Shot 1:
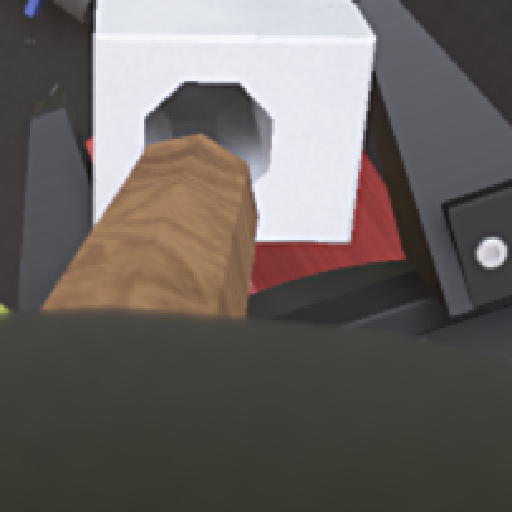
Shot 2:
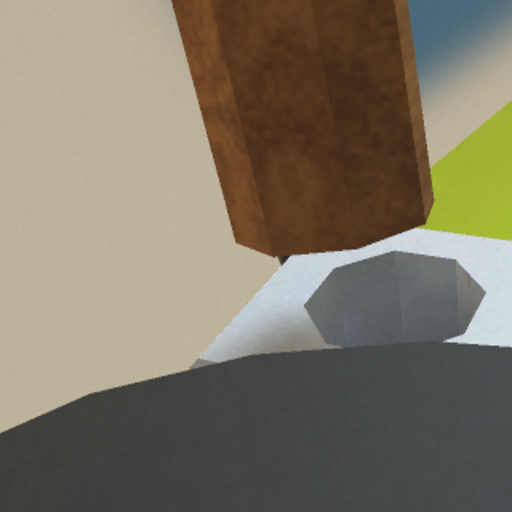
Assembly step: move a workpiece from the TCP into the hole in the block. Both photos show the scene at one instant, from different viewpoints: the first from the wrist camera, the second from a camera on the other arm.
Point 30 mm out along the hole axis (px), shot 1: [223, 234]
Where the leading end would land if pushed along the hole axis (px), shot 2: [352, 316]
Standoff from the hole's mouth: 11.5 mm
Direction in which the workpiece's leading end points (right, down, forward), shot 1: [0.14, -0.35, 0.93]
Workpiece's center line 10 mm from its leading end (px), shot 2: [316, 114]
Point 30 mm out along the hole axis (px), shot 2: [362, 5]
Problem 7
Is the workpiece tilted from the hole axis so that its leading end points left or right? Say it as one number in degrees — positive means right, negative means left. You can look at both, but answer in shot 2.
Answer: 2.6
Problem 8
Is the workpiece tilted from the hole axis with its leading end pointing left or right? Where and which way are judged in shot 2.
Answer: Right
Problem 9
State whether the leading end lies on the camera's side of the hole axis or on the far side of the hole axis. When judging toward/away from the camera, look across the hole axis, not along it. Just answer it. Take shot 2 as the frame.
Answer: Camera's side
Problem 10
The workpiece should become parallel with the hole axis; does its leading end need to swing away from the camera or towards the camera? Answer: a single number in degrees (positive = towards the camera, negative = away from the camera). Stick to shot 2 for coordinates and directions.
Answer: -13.3
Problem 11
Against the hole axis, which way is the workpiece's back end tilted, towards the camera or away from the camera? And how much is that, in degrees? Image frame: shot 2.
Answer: 13.3 degrees away
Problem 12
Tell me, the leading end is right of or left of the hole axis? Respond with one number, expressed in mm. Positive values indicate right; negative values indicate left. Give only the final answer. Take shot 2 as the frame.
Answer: -4.8
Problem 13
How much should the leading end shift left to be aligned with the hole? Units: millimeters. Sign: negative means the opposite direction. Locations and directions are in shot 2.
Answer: -4.8
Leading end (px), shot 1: [188, 203]
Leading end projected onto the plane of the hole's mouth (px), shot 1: [184, 171]
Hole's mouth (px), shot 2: [394, 298]
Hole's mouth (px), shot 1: [207, 144]
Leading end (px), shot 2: [337, 221]
